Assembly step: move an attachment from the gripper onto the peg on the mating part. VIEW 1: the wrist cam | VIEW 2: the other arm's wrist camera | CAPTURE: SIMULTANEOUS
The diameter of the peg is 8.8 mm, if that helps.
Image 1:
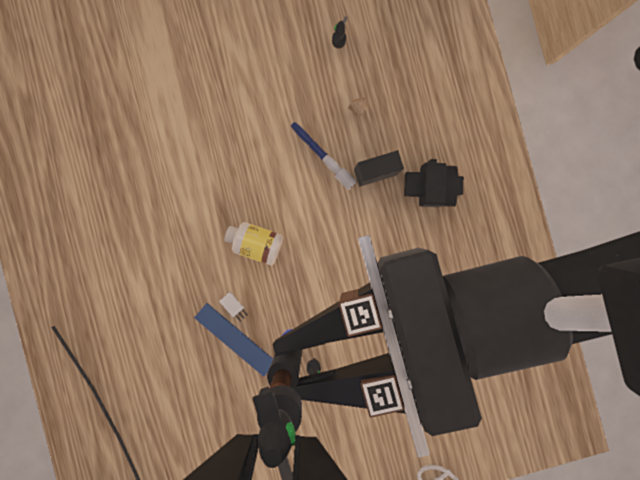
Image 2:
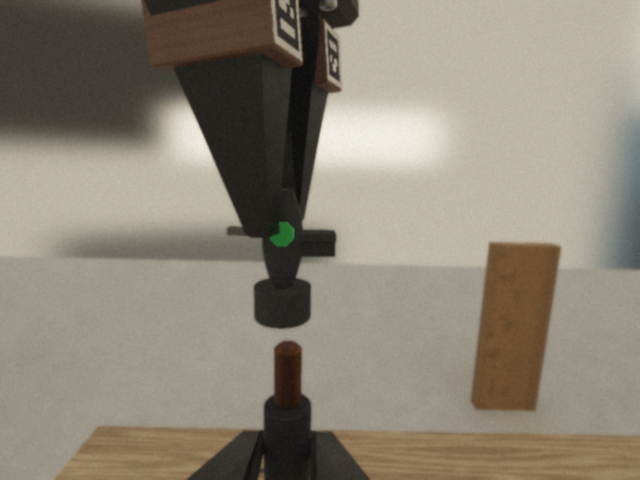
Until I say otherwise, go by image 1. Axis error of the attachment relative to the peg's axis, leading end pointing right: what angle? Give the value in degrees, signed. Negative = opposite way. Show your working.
Leading end at (281, 406)
30 mm back along its center line: (274, 444)
If it were straight, that would be at (272, 445)
The difference has a component of 2.1 px right
At about 3.08 px/mm, that's 2.1 / 3.08 = 0.7 mm
Its rear end leans asin(0.7 / 30) = 1° that way, so its leading end points left
Answer: -1

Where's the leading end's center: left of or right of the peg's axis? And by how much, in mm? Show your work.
Leading end at (281, 406), peg at (278, 393)
Gap along the axis ≈ 9.9 mm
Pushed straight on, it lands at (283, 396)
Its miss has a component of 5.5 px right
Scale that way ≈ 2.33 px/mm
Offset = 5.5 / 2.33 = 2.4 mm
Answer: 2.4 mm right

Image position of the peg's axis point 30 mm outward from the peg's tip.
(269, 427)

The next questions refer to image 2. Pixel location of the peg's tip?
(288, 344)

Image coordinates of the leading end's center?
(282, 316)

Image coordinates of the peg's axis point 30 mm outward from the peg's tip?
(288, 250)

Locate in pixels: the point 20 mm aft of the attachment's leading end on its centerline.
(282, 252)

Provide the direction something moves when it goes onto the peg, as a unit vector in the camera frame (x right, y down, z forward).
[-0.02, 0.98, 0.19]

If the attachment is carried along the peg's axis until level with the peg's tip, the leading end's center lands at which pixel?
(282, 347)
